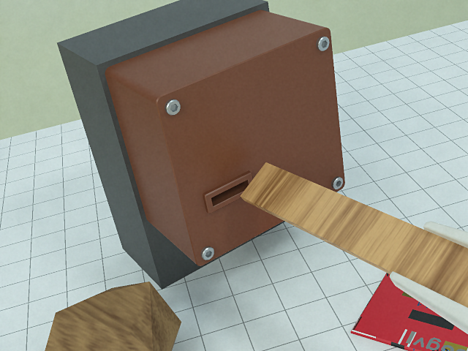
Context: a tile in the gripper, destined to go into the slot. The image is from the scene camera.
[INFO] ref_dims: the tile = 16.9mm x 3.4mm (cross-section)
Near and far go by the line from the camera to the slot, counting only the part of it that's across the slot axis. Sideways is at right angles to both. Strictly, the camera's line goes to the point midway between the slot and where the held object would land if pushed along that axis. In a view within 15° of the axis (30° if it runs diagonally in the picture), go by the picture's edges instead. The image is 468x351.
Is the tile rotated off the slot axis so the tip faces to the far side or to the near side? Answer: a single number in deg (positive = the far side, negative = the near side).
-4
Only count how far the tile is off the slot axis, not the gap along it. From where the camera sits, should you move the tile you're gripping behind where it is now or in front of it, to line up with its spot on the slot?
In front
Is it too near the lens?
No
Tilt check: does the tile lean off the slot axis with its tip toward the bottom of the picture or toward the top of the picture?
Down
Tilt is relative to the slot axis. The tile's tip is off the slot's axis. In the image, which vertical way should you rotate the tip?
Up
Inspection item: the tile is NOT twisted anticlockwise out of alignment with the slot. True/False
False
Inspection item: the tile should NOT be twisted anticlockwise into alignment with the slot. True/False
True
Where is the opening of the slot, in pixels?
(230, 193)
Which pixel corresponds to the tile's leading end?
(254, 181)
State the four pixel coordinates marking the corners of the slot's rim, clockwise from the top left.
(211, 198), (248, 179), (249, 188), (213, 206)
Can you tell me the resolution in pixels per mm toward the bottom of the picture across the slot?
2.5
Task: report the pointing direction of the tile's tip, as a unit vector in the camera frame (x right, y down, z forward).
[-0.64, -0.30, 0.71]
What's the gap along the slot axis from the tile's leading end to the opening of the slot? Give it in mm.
5.9 mm
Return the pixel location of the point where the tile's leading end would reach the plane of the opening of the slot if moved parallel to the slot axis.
(246, 176)
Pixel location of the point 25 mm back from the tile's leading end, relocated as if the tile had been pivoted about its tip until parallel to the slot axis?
(294, 205)
